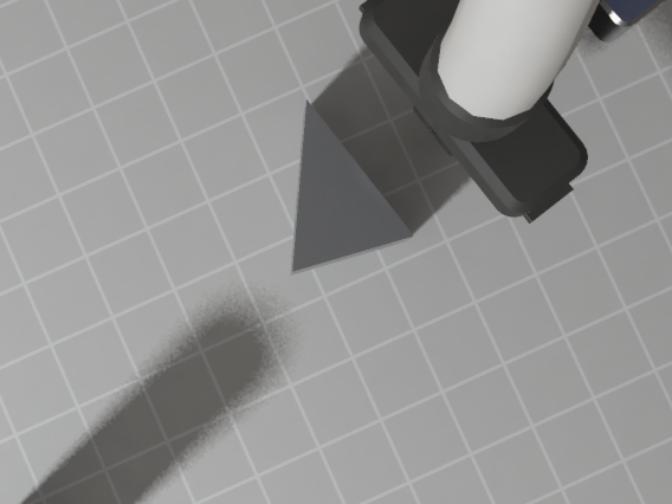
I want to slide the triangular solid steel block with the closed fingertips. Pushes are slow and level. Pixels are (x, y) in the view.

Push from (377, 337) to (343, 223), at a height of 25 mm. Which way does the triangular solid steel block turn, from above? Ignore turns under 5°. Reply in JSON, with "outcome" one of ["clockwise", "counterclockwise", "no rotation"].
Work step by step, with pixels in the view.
In the view, it goes mostly up.
The center of mass is at (335, 205).
The push's line passes through the center of mass.
Pushing up, through the center of mass, slides it with almost no turn.
Answer: {"outcome": "no rotation"}
